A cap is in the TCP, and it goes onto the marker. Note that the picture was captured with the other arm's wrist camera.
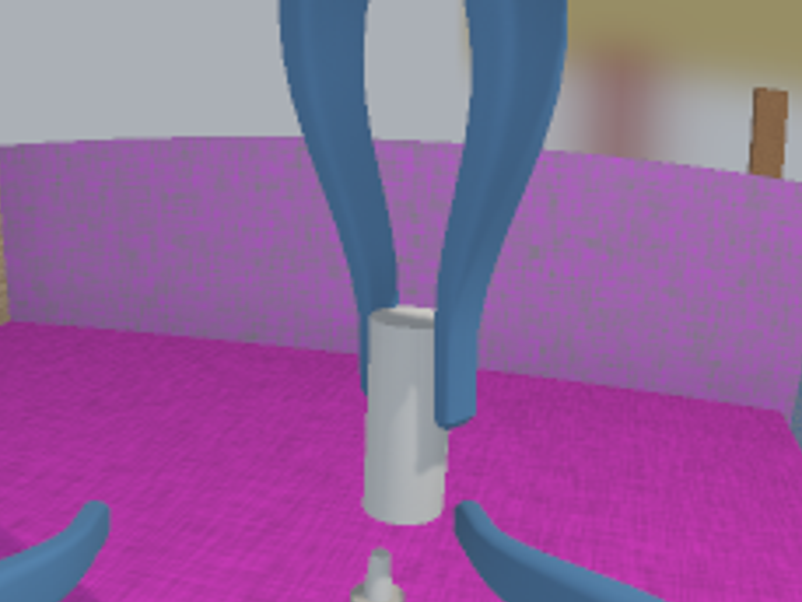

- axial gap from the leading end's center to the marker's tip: 10.7 mm
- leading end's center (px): [402, 506]
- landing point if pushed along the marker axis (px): [399, 550]
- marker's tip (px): [380, 552]
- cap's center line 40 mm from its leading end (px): [413, 321]
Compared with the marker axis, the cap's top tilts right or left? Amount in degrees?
0°
